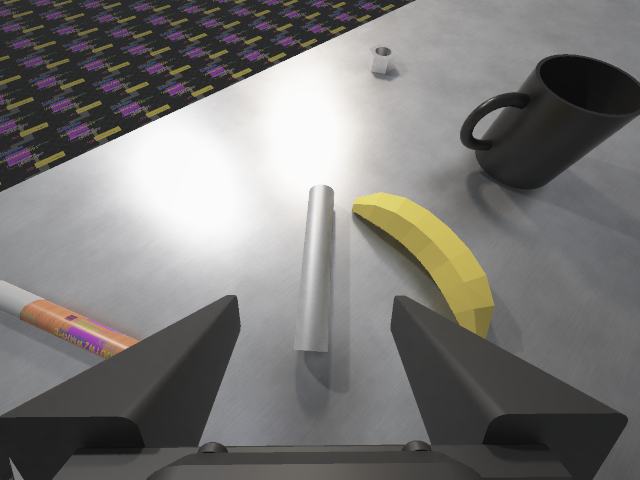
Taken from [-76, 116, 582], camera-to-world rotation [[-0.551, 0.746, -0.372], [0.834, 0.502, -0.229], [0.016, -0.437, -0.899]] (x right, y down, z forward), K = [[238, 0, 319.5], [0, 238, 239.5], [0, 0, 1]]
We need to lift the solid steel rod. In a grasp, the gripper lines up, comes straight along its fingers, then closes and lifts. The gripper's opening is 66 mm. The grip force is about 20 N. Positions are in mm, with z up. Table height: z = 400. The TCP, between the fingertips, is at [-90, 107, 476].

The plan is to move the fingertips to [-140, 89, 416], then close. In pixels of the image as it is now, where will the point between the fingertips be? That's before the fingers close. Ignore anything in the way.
[333, 254]

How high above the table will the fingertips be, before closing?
16 mm

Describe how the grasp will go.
It's held firmly, and lifts cleanly.
